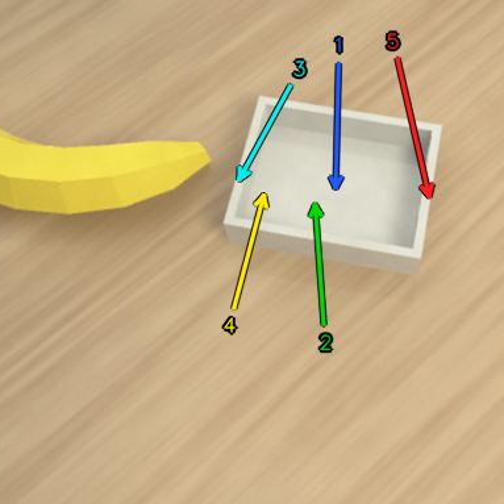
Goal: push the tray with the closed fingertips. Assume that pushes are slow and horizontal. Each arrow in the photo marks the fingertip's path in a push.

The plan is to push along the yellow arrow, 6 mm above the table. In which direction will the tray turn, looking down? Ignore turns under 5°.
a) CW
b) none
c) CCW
a
